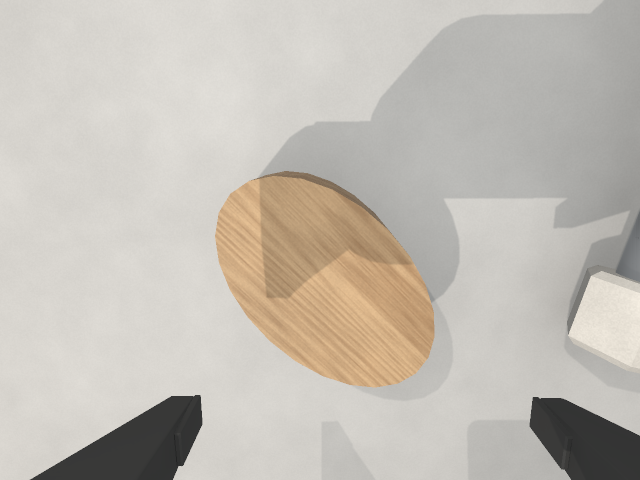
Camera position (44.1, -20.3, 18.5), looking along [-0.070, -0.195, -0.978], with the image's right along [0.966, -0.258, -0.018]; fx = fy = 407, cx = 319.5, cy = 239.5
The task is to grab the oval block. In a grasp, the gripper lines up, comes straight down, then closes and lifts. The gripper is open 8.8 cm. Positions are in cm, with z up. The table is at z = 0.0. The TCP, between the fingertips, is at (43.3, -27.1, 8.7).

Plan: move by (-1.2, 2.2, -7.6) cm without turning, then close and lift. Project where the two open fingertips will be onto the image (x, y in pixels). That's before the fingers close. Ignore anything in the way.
(212, 268) and (410, 268)

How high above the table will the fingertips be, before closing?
1.1 cm

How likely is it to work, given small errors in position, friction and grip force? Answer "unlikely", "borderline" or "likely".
borderline

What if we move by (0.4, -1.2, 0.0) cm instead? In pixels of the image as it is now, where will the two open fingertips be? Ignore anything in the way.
(229, 443) and (553, 445)

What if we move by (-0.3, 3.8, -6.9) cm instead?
(216, 231) and (427, 231)
